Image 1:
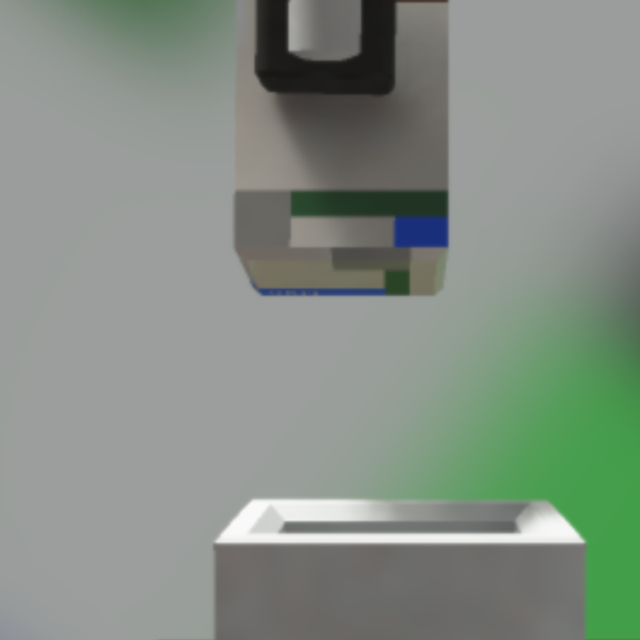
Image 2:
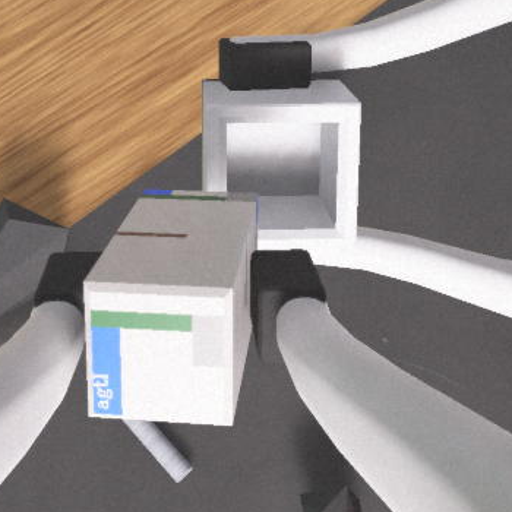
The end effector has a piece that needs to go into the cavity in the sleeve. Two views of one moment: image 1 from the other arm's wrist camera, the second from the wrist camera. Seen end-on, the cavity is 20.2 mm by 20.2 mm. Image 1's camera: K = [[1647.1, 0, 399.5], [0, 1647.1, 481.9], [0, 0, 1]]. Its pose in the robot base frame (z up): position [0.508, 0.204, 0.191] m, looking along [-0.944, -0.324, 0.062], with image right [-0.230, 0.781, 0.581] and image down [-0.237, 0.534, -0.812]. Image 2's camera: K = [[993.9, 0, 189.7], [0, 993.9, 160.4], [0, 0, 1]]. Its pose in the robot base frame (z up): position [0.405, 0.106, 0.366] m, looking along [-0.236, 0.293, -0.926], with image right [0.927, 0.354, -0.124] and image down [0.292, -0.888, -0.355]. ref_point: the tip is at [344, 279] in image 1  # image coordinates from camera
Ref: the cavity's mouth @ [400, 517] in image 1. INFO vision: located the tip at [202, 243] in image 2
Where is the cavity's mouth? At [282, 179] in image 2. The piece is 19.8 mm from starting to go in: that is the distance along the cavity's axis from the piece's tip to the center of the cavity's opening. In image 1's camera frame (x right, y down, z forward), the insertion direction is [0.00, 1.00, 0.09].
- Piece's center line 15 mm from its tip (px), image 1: [345, 115]
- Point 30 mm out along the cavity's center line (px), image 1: [400, 145]
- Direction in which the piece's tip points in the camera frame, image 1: [0.00, 1.00, -0.07]
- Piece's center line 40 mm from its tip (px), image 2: [160, 350]
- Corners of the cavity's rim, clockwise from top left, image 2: [227, 125], [340, 123], [337, 231], [226, 233]
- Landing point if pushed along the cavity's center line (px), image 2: [198, 206]
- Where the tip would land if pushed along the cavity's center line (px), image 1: [345, 498]
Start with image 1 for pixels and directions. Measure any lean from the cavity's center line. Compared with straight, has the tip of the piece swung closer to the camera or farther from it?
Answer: closer
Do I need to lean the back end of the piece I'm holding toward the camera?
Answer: Yes.
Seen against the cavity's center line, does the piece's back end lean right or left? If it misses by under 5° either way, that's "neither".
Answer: neither
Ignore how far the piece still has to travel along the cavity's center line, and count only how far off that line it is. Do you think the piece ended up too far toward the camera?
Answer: No
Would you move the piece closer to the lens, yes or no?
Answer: Yes
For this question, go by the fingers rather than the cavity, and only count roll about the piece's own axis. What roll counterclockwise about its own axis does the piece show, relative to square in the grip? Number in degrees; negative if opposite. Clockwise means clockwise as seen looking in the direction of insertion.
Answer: 0
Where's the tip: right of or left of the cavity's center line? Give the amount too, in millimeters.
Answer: Left, 4.7 mm
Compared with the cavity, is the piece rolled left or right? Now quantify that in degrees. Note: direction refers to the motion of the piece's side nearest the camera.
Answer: 0°
